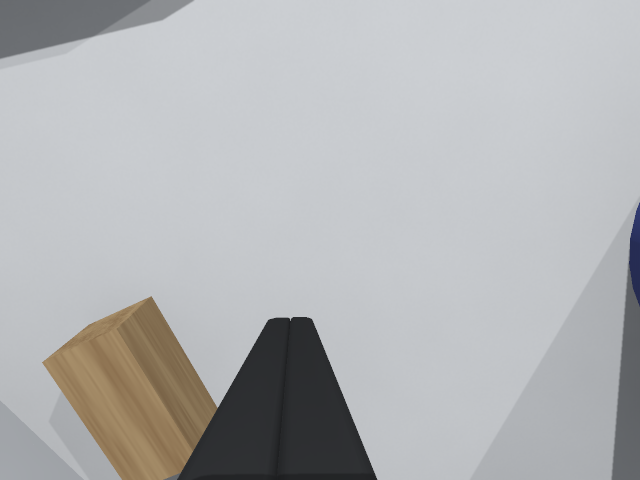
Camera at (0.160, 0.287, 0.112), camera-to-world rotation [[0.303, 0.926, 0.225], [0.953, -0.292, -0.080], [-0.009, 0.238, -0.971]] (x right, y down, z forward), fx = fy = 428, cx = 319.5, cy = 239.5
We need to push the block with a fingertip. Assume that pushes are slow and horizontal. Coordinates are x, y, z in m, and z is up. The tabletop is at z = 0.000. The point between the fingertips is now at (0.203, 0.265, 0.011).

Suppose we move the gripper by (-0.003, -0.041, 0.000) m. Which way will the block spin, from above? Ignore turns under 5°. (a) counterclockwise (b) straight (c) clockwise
a
